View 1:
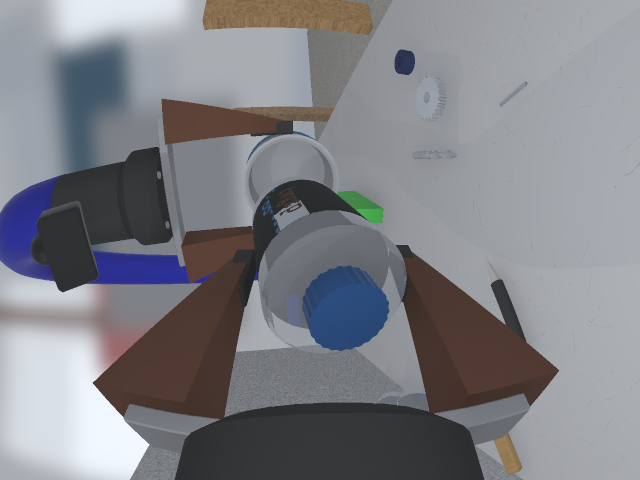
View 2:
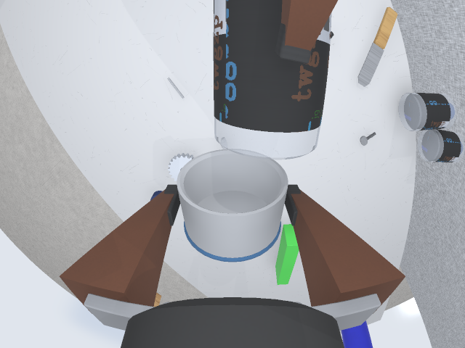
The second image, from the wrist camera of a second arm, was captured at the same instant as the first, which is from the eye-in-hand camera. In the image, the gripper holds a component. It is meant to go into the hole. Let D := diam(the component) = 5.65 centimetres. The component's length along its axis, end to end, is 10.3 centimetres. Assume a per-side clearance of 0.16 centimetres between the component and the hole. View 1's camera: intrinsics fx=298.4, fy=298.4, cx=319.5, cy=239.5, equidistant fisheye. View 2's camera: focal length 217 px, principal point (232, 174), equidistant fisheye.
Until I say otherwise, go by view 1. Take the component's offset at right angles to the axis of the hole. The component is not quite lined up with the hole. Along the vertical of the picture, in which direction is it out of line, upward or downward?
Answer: Downward

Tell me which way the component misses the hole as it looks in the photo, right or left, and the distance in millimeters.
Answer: Right, 1 millimeter

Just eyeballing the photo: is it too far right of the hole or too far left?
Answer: It's too far right.

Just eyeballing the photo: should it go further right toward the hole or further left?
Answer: It should go further left.

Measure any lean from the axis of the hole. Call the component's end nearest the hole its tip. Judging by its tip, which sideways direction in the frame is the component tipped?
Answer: Left
